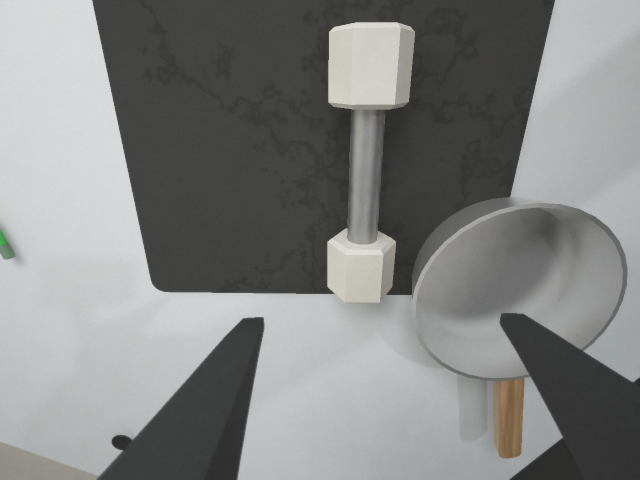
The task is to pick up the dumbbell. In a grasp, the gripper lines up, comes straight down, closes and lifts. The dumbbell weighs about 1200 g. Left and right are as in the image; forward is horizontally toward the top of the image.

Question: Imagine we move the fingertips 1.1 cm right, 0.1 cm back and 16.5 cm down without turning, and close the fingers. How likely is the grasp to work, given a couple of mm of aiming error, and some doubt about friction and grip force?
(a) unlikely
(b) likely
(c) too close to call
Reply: c

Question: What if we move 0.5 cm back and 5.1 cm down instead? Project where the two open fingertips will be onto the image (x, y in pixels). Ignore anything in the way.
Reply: (280, 266) and (452, 263)

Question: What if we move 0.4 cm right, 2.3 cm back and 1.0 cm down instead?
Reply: (281, 351) and (488, 349)
